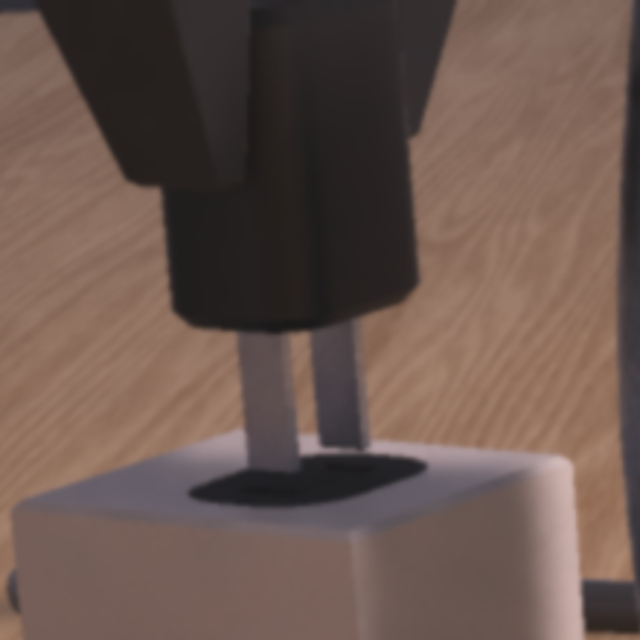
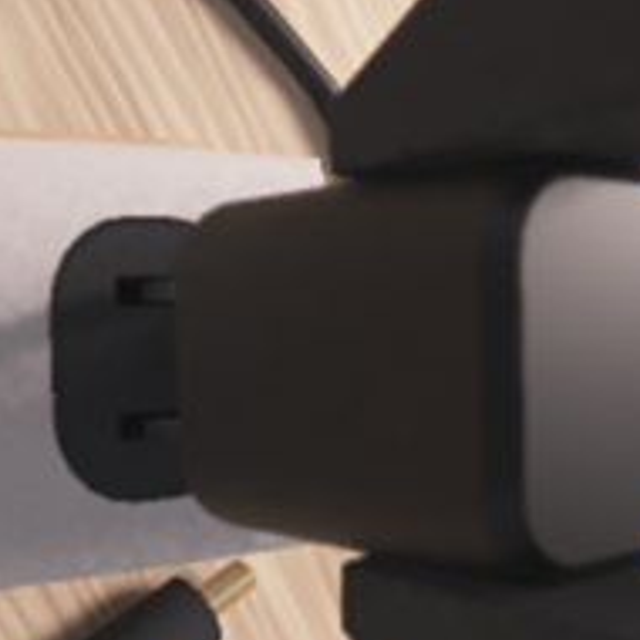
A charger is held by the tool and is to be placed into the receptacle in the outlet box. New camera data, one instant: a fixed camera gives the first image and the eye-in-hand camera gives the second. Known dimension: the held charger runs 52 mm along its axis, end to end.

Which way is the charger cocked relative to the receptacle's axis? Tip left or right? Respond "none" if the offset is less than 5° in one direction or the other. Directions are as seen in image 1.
none

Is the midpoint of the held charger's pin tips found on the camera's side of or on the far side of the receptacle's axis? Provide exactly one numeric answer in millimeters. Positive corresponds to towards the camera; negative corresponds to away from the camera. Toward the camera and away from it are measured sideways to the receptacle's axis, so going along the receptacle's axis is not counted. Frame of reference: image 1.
+0.3

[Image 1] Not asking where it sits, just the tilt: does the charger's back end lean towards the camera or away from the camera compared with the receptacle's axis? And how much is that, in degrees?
towards, 0.3°

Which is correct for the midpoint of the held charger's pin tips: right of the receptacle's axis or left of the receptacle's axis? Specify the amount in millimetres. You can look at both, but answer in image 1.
right, 0.3 mm

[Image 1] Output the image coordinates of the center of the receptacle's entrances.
(308, 479)

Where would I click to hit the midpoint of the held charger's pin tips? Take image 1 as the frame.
(310, 460)

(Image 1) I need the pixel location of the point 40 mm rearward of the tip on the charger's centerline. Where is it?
(280, 103)

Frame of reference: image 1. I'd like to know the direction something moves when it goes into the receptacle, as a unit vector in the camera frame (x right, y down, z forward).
[0.06, 0.96, 0.26]

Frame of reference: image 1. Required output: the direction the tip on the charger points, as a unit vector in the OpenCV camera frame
[0.07, 0.96, 0.26]

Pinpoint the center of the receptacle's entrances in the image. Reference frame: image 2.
(154, 358)

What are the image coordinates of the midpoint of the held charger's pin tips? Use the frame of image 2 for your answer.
(170, 358)

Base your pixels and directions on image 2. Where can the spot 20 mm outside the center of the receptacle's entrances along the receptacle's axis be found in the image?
(279, 360)

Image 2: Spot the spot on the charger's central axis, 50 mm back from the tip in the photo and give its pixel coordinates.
(597, 368)

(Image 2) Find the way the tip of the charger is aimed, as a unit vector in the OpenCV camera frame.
[-0.54, -0.02, 0.84]

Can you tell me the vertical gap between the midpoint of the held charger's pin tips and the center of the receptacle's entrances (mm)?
2.2 mm

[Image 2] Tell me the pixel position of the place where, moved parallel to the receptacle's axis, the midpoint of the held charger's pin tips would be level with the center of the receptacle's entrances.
(158, 358)

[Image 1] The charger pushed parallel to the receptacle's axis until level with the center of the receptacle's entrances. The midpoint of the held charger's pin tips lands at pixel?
(311, 479)

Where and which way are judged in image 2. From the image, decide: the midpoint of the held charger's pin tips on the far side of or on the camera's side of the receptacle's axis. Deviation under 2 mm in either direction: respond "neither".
neither
